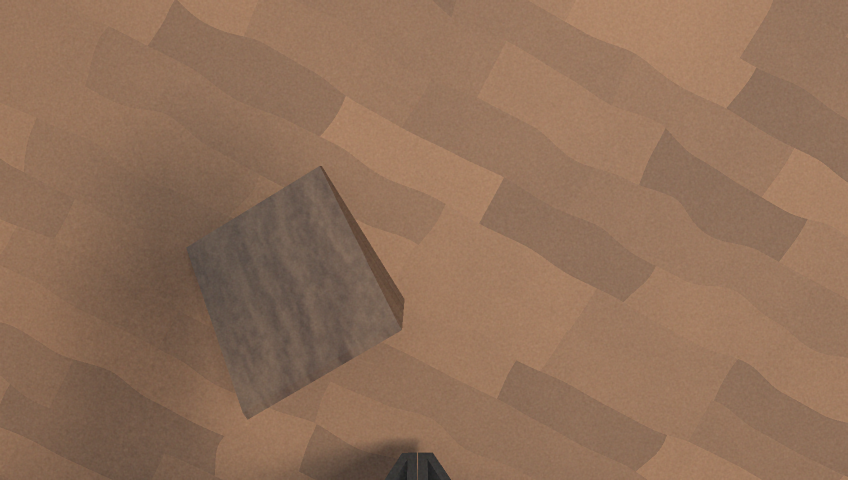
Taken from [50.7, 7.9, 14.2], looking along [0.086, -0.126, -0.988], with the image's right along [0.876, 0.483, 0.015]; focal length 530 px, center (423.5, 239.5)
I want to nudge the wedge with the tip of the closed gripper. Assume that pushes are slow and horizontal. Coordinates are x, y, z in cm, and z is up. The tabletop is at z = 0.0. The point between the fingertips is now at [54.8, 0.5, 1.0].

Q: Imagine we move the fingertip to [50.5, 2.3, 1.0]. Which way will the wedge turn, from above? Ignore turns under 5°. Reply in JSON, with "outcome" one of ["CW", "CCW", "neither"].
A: {"outcome": "CW"}

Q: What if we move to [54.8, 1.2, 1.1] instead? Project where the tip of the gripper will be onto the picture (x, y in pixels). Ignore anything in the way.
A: [430, 454]
